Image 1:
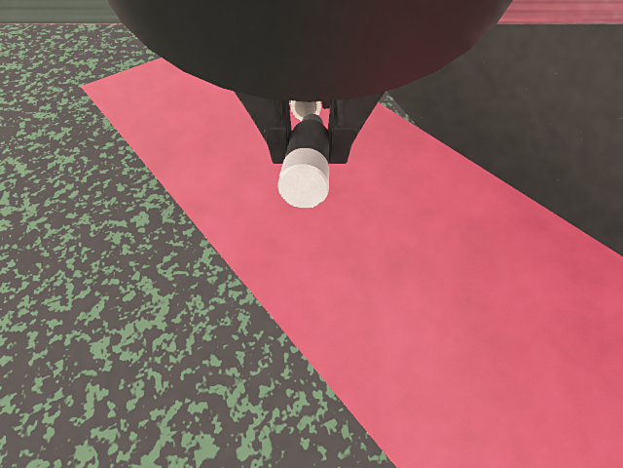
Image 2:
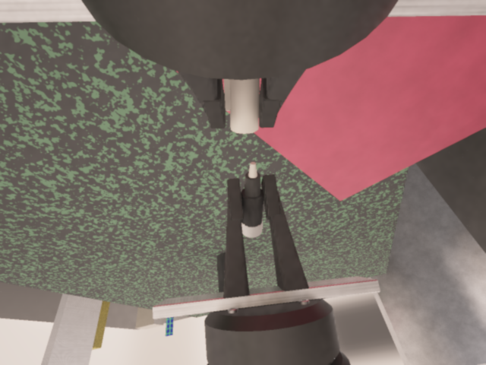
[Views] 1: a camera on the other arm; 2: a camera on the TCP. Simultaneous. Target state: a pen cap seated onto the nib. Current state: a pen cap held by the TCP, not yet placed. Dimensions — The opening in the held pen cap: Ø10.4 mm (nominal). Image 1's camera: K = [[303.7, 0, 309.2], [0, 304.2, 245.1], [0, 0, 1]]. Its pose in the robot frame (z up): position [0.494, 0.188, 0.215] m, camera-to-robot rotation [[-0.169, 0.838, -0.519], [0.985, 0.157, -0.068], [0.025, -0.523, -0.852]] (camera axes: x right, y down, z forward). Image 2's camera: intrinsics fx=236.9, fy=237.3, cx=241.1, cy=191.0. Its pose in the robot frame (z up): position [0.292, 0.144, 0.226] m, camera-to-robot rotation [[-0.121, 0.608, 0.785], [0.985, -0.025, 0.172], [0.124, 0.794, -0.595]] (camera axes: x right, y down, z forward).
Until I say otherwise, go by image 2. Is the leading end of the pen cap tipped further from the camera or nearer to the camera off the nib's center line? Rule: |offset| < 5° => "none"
none
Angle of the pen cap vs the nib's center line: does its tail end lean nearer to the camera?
No
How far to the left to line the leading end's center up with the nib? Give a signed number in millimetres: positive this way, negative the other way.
-5
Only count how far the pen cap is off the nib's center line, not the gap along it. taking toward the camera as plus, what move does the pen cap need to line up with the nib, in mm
+2 mm
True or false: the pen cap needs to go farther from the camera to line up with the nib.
False
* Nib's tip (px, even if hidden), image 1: (313, 117)
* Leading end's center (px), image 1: (305, 106)
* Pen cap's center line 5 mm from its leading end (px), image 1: (306, 103)
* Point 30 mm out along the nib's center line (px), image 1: (316, 94)
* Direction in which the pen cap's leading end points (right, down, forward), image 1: [-0.06, 0.65, -0.76]
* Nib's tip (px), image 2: (253, 163)
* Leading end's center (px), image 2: (244, 128)
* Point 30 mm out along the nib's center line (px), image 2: (254, 109)
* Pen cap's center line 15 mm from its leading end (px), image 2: (244, 98)
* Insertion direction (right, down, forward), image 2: [0.01, 0.79, 0.61]
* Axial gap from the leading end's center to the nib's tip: 20 mm
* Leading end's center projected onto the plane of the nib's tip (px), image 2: (244, 161)
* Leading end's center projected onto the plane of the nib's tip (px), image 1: (302, 122)
